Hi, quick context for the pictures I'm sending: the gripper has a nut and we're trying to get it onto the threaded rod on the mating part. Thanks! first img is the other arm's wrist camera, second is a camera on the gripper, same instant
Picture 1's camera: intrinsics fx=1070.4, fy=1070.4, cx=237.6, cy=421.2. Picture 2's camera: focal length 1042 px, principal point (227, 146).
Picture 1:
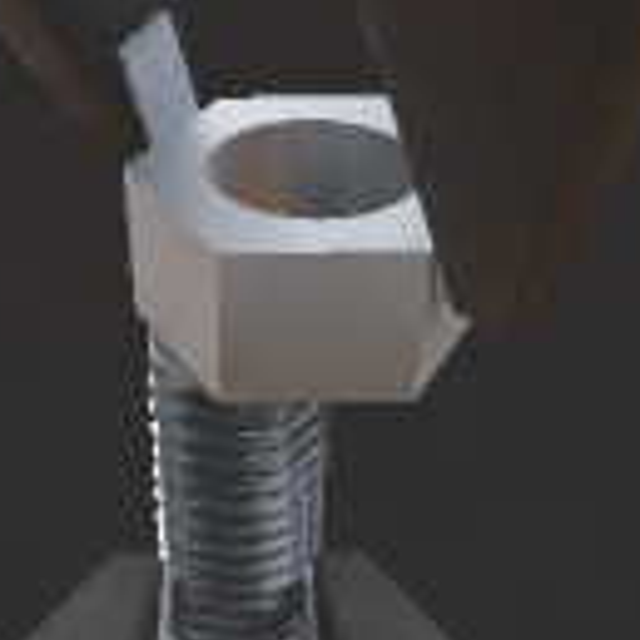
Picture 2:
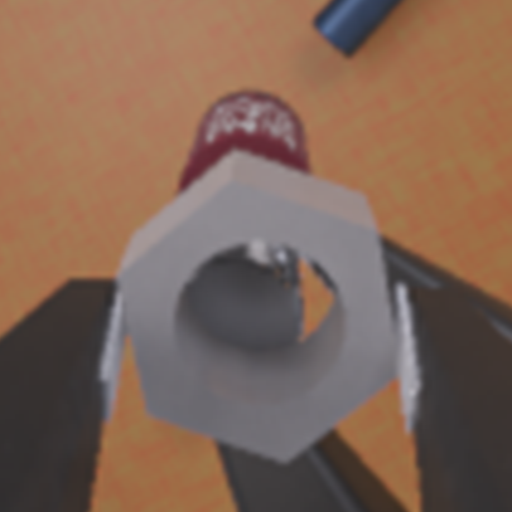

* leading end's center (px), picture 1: (308, 311)
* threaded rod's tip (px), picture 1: (239, 331)
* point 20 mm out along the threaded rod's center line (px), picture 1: (240, 103)
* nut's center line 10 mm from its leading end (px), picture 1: (312, 207)
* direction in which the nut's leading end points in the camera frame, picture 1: [0.01, 0.77, 0.64]
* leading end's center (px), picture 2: (260, 278)
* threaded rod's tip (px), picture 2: (234, 326)
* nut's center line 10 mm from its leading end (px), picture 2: (259, 311)
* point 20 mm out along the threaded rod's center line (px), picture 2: (227, 404)
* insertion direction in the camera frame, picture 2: [0.04, -0.19, 0.98]
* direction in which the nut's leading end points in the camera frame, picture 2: [0.03, -0.21, 0.98]
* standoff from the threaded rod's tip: 0 mm
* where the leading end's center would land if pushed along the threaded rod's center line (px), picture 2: (260, 277)
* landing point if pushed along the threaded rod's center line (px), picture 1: (308, 315)

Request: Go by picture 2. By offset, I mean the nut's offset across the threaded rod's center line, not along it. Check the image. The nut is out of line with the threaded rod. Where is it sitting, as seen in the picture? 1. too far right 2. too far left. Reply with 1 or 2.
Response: 1

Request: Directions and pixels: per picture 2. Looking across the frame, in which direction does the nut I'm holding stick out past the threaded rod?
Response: To the right.

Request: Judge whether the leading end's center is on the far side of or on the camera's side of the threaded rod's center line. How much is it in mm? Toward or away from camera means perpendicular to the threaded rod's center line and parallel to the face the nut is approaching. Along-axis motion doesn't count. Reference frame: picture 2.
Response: 6 mm to the camera's side

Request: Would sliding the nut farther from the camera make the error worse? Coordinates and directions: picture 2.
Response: No
